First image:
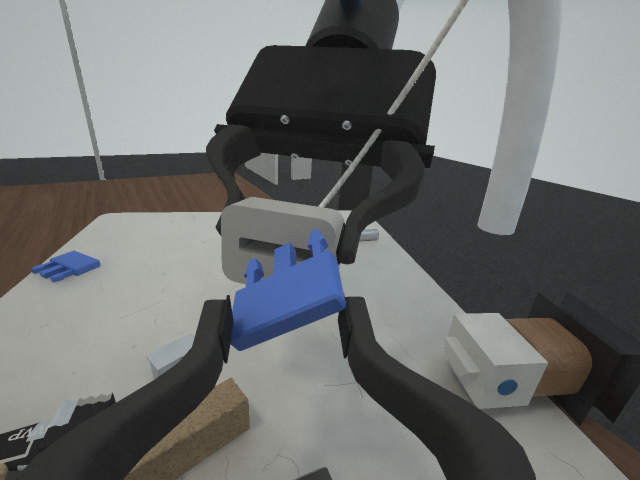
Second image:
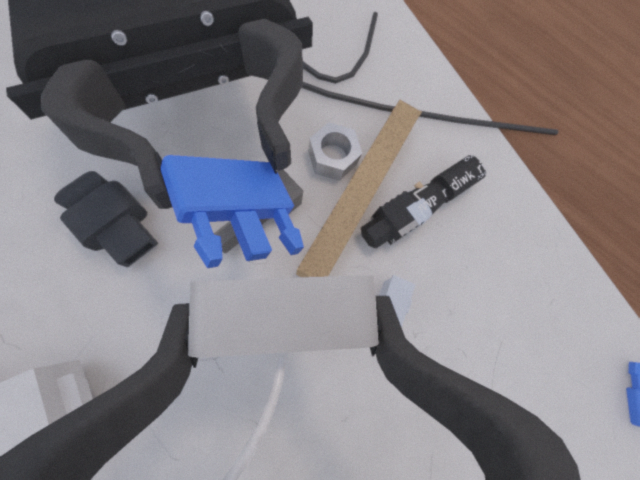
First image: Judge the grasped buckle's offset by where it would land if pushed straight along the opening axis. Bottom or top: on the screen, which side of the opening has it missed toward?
top
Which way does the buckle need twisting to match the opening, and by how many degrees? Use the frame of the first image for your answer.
Clockwise, 30°
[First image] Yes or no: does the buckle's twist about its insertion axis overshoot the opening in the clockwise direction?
No
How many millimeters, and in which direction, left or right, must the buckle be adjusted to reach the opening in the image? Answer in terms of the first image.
6.8 mm, left
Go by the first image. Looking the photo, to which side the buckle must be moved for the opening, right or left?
Left
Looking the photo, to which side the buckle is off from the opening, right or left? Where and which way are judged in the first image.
Right
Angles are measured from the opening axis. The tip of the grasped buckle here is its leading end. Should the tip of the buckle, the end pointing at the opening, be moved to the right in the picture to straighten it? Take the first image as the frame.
Yes
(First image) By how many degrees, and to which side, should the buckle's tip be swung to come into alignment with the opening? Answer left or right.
19 degrees, right
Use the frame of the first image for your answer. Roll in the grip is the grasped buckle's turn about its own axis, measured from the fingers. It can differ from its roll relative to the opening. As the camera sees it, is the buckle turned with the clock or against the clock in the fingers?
against
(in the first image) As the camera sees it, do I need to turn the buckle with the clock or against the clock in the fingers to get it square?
with
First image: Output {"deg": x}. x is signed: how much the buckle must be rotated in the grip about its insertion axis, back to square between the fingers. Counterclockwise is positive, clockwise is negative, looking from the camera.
{"deg": -30}
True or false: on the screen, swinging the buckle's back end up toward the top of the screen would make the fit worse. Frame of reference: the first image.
False
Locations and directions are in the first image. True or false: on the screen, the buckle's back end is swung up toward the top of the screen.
False
